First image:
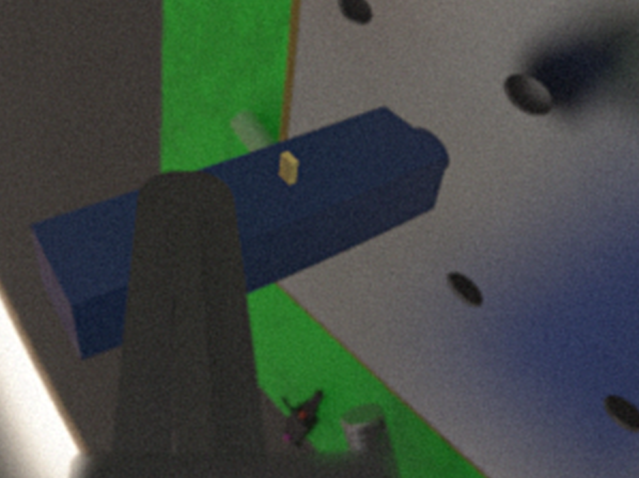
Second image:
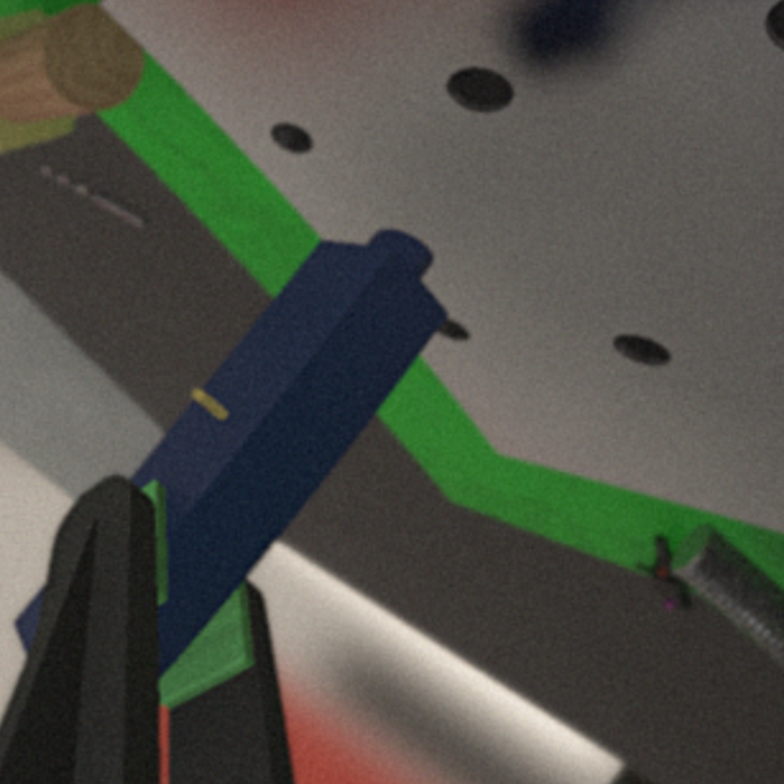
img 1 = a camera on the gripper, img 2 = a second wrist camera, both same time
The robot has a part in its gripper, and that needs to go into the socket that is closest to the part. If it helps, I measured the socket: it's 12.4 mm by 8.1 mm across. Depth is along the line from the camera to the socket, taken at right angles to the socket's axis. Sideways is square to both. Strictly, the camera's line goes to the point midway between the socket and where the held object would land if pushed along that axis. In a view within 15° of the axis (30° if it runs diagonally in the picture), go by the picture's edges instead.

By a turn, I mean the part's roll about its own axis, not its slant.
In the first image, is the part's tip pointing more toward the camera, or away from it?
away
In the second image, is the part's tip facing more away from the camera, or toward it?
away
